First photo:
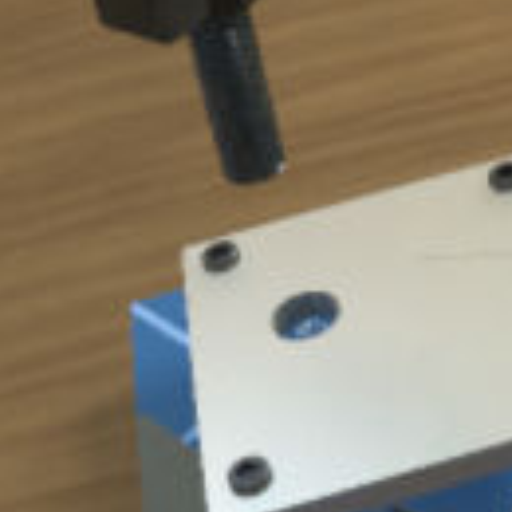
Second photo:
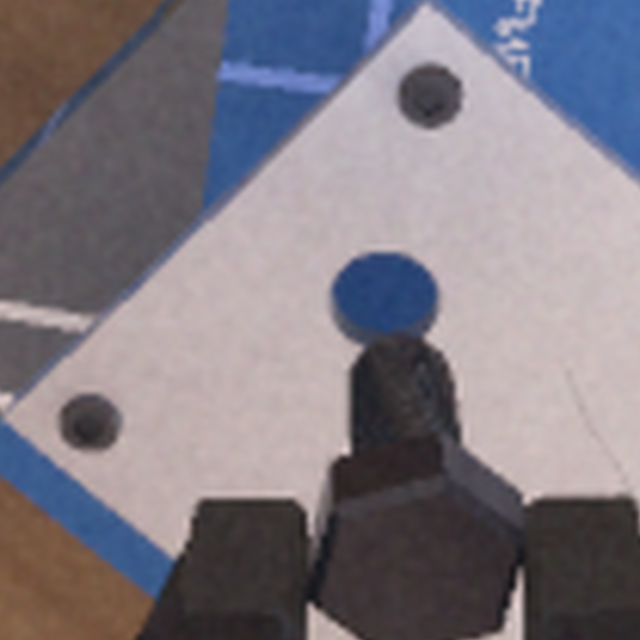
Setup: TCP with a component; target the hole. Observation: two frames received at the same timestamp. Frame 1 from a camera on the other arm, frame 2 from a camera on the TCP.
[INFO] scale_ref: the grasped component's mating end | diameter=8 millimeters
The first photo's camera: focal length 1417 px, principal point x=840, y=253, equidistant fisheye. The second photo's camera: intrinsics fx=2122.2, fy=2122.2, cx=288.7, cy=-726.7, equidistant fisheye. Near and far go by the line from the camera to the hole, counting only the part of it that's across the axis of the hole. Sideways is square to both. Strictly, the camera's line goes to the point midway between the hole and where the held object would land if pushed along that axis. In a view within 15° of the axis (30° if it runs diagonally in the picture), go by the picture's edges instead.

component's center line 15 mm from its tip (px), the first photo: x=227, y=58
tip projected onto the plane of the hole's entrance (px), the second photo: x=402, y=276
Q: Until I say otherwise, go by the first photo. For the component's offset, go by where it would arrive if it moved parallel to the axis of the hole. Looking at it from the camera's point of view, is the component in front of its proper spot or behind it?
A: behind
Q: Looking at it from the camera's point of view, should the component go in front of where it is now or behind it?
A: front
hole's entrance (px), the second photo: x=384, y=301
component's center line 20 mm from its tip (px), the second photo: x=411, y=502
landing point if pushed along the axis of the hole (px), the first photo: x=299, y=303
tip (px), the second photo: x=400, y=380
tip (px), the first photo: x=255, y=168
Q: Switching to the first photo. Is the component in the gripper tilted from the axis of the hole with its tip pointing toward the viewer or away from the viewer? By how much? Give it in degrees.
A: 2° toward
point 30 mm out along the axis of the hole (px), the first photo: x=242, y=119
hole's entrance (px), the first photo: x=305, y=315
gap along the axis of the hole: 21.4 mm
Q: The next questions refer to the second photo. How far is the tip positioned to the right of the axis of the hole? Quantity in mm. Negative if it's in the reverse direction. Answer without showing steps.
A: 1.4
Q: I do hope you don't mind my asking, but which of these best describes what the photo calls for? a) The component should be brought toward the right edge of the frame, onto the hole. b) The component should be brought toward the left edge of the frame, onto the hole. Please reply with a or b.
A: b
